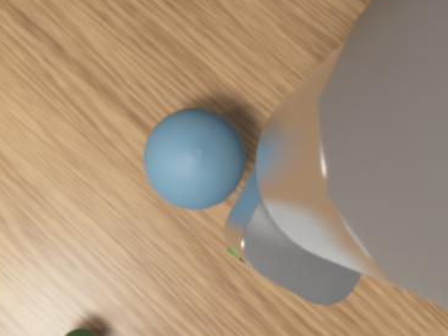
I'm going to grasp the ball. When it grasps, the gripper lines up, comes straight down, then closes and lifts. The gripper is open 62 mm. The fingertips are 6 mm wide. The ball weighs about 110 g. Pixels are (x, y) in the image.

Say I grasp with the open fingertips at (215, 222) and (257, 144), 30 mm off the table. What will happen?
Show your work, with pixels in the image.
Way in: clear.
The fingers overlap it by 20 mm from their tips.
They meet a corner or a slope.
That's too steep for friction to hold.
Answer: It slips out as the fingers close.
